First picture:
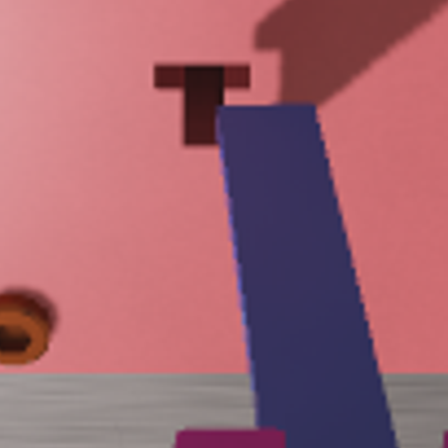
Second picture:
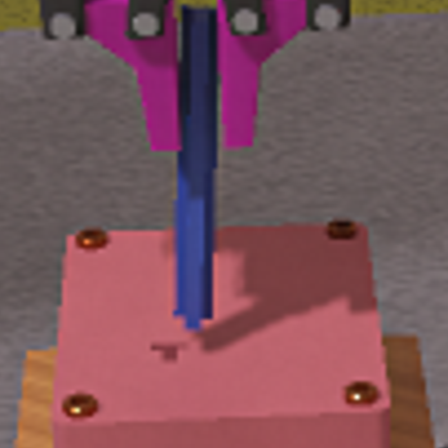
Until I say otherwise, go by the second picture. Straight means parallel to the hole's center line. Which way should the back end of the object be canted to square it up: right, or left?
It should be canted left.

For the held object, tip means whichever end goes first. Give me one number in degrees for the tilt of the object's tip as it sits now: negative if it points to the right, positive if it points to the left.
+4°

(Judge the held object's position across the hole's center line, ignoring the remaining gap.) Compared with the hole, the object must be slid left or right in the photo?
Left
